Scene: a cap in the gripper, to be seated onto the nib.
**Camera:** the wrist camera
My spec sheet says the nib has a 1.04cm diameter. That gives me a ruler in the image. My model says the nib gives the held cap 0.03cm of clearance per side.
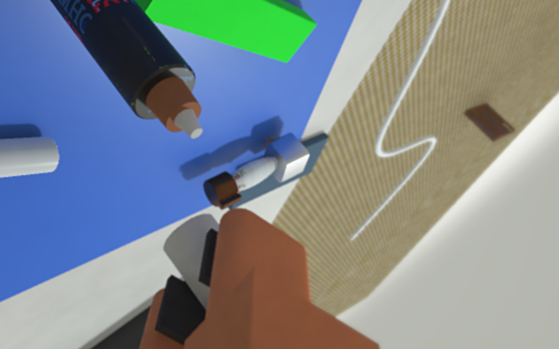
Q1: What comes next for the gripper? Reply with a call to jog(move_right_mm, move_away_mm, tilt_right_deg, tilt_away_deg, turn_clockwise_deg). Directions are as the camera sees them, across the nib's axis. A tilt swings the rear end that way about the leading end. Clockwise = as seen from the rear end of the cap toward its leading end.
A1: jog(15.4, -16.4, -1, -2, 0)
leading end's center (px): [188, 232]
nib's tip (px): [196, 133]
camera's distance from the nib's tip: 13.5 cm
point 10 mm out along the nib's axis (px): [221, 164]
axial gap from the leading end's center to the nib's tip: 11.3 mm
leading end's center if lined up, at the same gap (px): [224, 169]
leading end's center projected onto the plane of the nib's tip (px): [163, 198]
